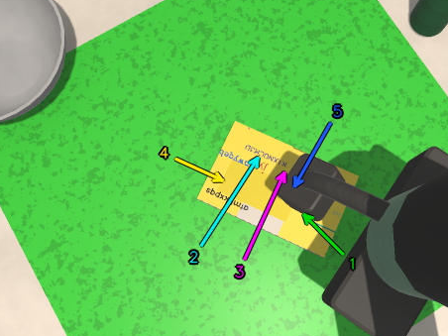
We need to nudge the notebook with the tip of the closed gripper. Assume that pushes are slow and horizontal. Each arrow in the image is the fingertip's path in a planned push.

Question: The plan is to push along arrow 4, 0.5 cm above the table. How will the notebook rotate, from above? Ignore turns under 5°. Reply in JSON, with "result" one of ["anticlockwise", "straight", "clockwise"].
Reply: {"result": "straight"}
